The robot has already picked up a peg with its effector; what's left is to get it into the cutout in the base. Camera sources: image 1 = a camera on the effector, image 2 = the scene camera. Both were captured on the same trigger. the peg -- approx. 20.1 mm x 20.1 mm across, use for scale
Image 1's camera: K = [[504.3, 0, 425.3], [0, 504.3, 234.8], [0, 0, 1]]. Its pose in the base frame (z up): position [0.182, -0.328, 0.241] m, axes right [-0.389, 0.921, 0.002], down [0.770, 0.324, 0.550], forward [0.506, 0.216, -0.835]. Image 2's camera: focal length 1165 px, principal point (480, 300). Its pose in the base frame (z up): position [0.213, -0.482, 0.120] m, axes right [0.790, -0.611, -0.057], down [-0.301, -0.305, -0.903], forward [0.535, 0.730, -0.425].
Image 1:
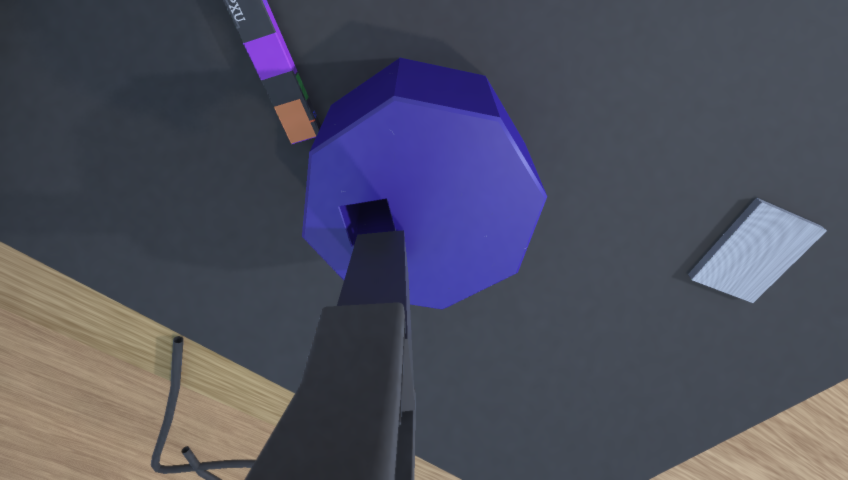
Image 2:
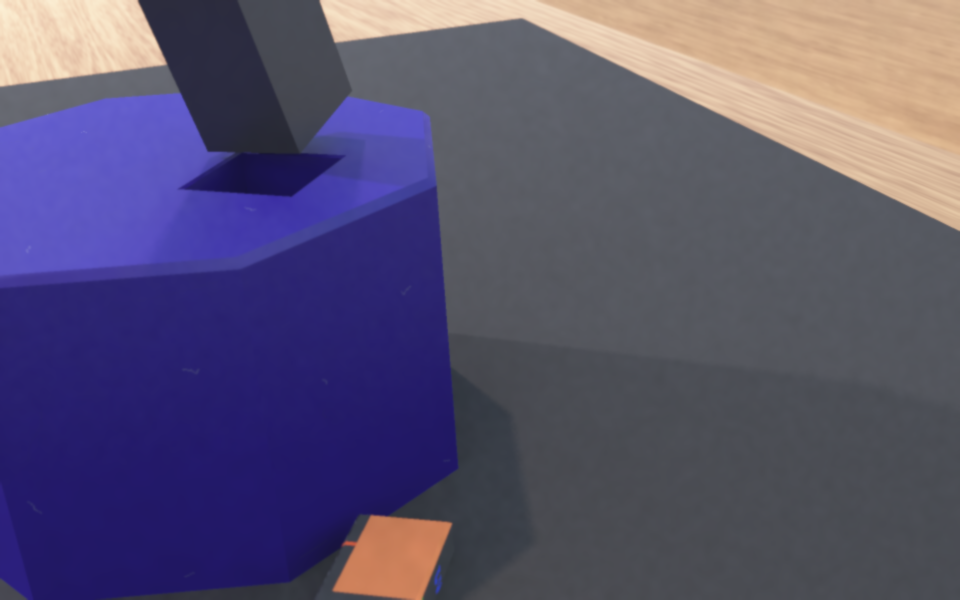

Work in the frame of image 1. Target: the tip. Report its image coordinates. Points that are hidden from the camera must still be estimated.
(383, 254)

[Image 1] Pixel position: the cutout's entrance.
(368, 223)

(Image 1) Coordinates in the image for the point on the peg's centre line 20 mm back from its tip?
(381, 270)

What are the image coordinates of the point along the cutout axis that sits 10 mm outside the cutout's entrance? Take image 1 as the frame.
(366, 236)

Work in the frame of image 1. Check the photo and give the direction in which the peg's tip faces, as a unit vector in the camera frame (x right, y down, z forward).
[-0.05, -0.27, 0.96]

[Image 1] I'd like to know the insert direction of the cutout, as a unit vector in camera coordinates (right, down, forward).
[0.00, -0.55, 0.84]

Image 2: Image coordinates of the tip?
(280, 120)

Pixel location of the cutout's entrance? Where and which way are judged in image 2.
(264, 171)

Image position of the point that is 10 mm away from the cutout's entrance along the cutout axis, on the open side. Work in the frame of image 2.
(256, 115)

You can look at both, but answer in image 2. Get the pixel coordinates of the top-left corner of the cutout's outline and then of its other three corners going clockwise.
(181, 188), (241, 150), (343, 155), (290, 195)

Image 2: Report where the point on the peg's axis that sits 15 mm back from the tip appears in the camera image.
(250, 47)

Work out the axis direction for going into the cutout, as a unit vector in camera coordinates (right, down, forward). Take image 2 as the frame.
[0.06, 0.90, 0.43]

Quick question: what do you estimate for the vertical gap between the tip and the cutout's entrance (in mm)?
5

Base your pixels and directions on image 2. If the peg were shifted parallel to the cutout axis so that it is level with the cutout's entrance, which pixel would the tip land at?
(284, 146)

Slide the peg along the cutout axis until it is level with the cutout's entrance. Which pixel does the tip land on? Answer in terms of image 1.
(384, 248)

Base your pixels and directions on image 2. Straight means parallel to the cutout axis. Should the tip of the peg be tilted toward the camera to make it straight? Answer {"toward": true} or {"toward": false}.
{"toward": true}

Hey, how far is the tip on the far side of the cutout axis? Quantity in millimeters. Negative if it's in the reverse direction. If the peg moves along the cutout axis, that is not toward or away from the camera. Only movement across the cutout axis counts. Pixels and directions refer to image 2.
14

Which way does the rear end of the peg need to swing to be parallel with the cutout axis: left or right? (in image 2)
Right

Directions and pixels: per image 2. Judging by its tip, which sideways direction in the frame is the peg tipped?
Right

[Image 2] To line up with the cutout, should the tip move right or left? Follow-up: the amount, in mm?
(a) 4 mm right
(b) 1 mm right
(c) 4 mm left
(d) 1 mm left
c

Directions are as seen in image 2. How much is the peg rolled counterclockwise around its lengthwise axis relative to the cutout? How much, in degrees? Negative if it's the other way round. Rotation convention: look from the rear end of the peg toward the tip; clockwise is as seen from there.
-6
